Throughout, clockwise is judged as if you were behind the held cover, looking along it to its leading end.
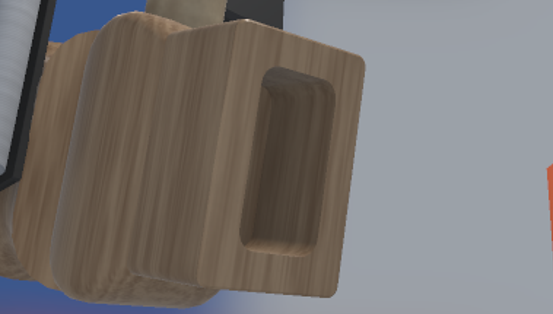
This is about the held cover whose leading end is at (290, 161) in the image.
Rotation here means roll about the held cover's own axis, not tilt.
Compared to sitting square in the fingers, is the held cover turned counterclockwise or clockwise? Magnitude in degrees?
7° clockwise
